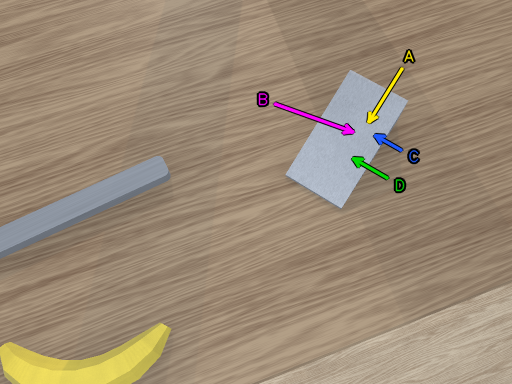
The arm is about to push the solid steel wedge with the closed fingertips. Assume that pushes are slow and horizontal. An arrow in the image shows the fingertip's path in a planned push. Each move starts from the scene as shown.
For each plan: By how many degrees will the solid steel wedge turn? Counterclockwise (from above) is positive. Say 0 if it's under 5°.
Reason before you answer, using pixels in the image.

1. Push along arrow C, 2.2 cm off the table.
Center of mass: [352, 129]
Path: [401, 150] to [375, 135]
The line of the push goes through the center of mass.
That leaves almost no lever to turn it.
Answer: 0

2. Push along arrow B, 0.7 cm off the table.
Center of mass: [352, 129]
Path: [275, 104] to [352, 131]
Looking along the push, its line passes 0.1 cm left of the center of mass.
That leaves almost no lever to turn it.
Answer: 0
